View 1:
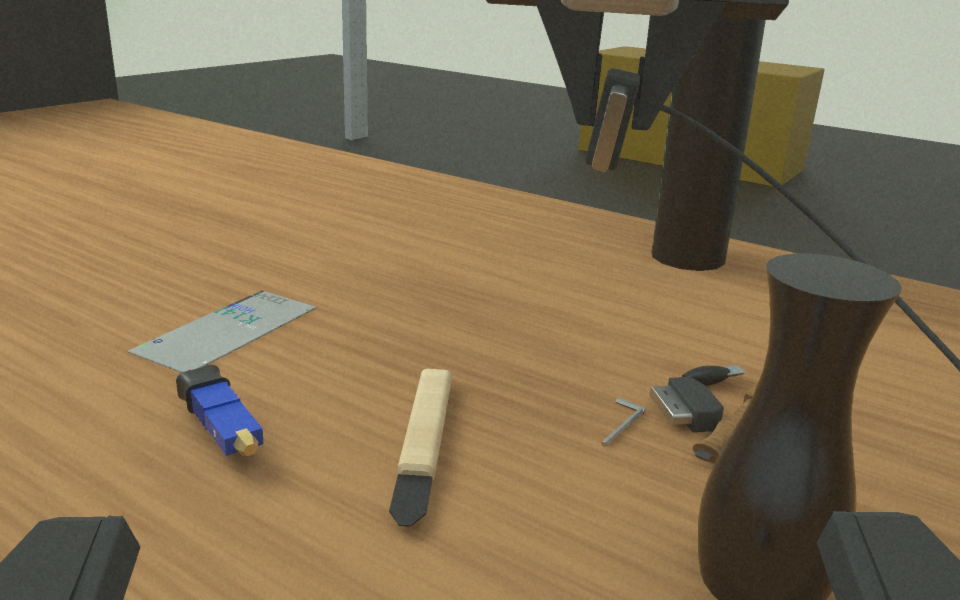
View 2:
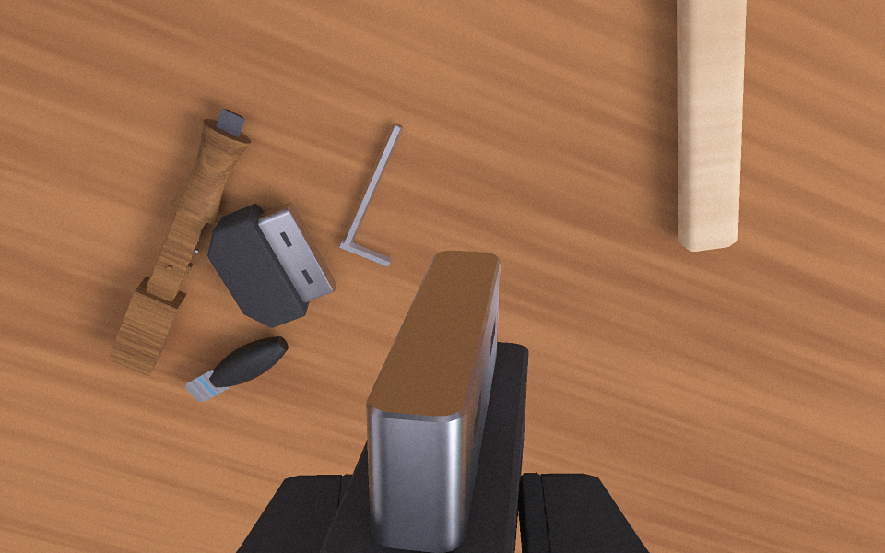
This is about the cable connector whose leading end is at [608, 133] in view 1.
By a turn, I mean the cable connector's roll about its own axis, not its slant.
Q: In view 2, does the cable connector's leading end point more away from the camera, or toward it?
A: Toward
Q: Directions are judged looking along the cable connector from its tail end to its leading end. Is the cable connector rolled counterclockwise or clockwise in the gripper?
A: Counterclockwise
